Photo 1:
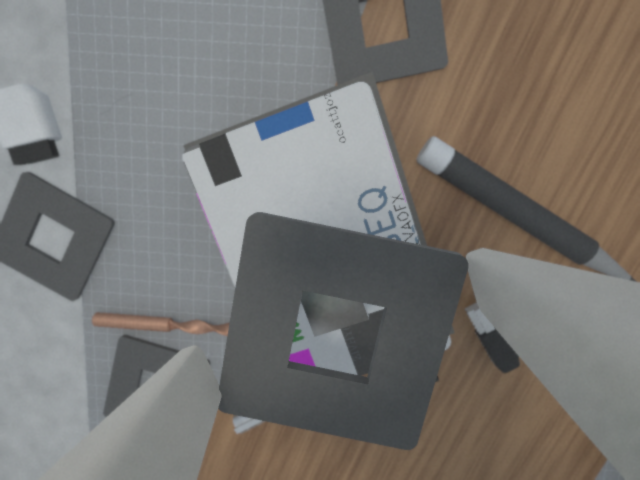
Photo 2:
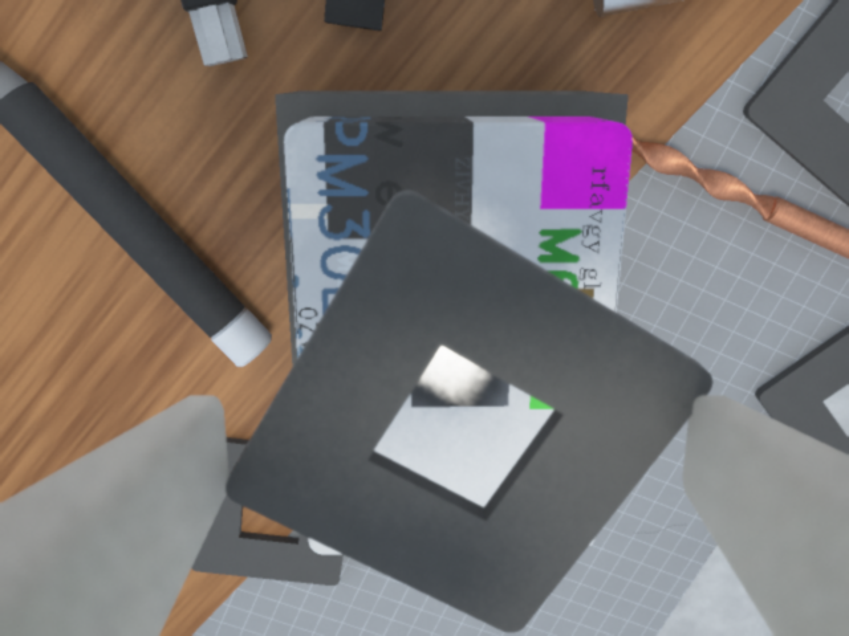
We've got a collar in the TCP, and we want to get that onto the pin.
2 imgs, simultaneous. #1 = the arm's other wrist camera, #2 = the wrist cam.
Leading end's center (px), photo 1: (336, 332)
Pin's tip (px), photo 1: (331, 302)
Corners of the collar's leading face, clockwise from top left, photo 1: (250, 209), (466, 253), (412, 442), (219, 402)
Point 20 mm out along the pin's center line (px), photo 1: (330, 324)
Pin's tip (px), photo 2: (460, 362)
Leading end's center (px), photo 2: (462, 425)
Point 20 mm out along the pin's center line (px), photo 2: (470, 406)
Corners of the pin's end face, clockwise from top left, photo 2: (411, 315), (512, 314), (508, 406), (411, 407)
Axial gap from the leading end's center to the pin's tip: 26.9 mm
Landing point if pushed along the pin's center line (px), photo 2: (451, 362)
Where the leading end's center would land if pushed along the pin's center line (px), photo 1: (337, 300)

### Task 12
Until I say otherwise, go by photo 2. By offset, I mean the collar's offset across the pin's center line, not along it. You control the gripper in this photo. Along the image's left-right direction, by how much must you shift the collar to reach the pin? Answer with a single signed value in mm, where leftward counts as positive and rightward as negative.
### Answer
-1.8 mm

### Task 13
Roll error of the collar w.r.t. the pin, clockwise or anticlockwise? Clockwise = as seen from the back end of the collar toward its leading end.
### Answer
Clockwise

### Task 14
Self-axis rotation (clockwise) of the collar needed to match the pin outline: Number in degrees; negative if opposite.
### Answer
-31

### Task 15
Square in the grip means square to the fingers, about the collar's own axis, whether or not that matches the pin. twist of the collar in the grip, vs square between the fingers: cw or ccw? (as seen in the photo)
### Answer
cw

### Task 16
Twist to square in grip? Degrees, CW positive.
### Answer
-31°
